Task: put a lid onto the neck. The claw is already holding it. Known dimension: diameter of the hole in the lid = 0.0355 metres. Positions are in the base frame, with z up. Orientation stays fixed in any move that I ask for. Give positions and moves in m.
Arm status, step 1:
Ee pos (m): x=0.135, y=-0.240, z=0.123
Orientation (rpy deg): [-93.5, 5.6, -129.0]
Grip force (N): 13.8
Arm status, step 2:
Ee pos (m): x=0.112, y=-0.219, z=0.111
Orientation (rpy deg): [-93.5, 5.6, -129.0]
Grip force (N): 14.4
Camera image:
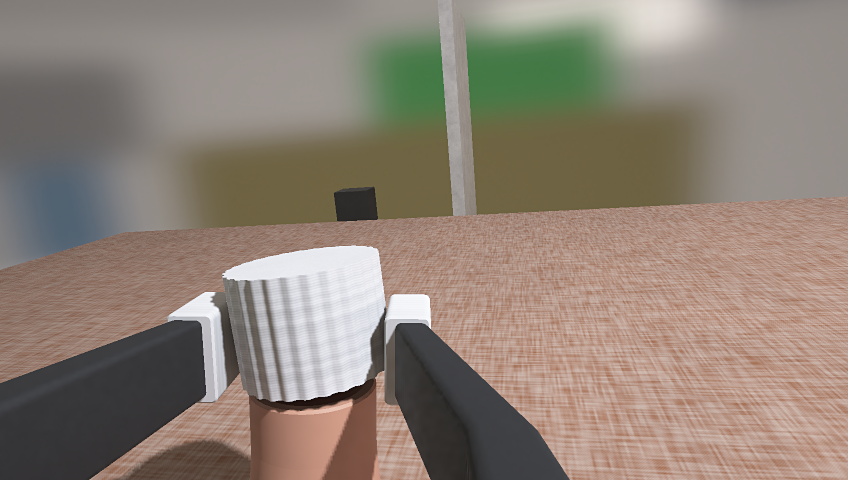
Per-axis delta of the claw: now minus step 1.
x=-0.023, y=0.021, z=-0.012
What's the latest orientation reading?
[-93.5, 5.6, -129.0]
